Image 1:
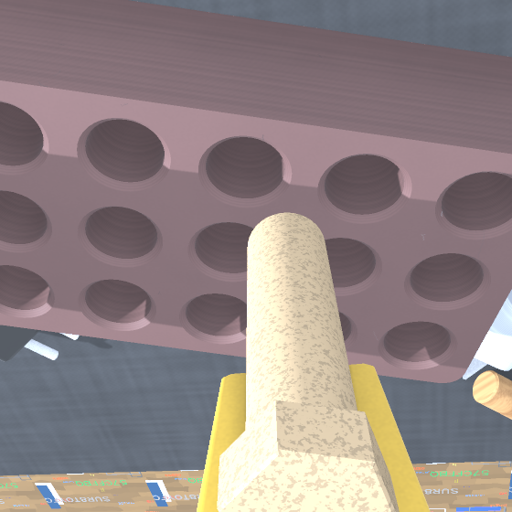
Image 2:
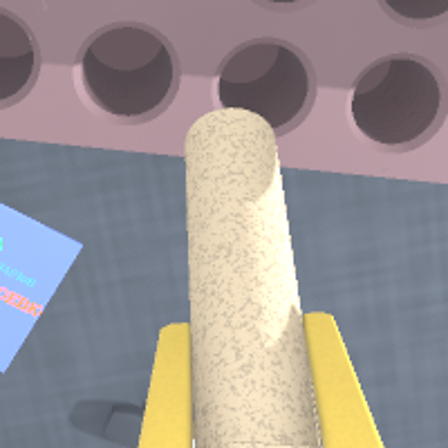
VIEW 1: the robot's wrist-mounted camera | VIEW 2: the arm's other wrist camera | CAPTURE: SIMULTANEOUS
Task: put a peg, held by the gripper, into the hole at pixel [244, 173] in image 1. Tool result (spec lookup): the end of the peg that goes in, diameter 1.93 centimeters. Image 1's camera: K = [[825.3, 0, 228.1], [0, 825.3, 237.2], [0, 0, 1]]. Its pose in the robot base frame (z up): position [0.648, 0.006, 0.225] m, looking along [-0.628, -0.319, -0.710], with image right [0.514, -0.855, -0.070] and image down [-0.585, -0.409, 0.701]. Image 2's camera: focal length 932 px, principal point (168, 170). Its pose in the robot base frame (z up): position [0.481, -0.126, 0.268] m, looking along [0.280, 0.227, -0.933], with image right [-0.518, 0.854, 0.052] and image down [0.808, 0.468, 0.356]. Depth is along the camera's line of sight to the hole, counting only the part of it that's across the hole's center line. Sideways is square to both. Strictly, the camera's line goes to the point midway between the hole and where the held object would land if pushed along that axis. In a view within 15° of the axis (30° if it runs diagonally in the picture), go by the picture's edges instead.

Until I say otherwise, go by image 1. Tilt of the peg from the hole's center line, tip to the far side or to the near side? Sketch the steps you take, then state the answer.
If it were straight, the peg would be seen about 45° from end-on
It's seen about 25° from end-on
Its rear end leans 45 - 25 = 20° to the near side, so its tip points to the far side
So: Far side
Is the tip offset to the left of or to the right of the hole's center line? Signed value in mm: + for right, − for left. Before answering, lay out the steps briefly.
Tip at (286, 246), hole at (244, 173)
Gap along the axis ≈ 30.2 mm
Pushed straight in, it lands at (288, 168)
Its miss has a component of 43.2 px right
Scale that way ≈ 3.62 px/mm
Offset = 43.2 / 3.62 = 11.9 mm
So: 11.9
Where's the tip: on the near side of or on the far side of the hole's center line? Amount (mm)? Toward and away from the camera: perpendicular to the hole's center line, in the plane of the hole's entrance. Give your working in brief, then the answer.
Image 1: tip at (286, 246), hole at (244, 173)
Image 2: tip at (229, 140), hole at (264, 89)
Let g be the gap along the axis, d the offset away from image 1's camera, and s the offset to the right in image 1
s ≈ 11.9 mm
In image 1 it looks 17.2 mm out along the axis: 0.65 g + 0.76 d - 0.03 s = 17.2
In image 2 it looks 5.9 mm out along the axis: 0.31 g - 0.82 d - 0.47 s = 5.9
Solving: g = 30.1 mm, d = -2.6 mm
So: Near side, 2.6 mm
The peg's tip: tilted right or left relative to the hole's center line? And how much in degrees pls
Left, 2 degrees
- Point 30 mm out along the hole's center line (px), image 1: (238, 250)
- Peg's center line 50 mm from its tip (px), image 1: (296, 355)
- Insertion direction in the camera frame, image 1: [0.07, -0.70, 0.71]
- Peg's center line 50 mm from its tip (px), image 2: (245, 320)
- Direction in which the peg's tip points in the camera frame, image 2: [-0.01, -0.65, 0.76]
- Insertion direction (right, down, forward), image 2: [-0.05, -0.36, 0.93]
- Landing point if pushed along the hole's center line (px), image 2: (215, 99)
